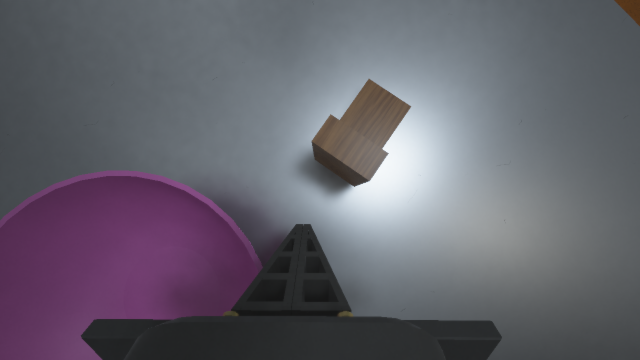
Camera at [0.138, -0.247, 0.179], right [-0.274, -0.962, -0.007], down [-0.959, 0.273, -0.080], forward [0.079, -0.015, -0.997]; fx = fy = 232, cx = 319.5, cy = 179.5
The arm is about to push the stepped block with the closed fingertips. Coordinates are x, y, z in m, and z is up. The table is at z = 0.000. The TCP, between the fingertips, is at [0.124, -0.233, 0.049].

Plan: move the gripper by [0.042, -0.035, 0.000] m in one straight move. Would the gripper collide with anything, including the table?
Yes

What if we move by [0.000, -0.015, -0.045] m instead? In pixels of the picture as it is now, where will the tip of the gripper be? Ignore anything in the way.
[327, 216]

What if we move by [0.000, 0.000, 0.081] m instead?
[273, 280]

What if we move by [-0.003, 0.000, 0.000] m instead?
[304, 234]

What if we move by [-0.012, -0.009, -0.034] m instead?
[324, 236]
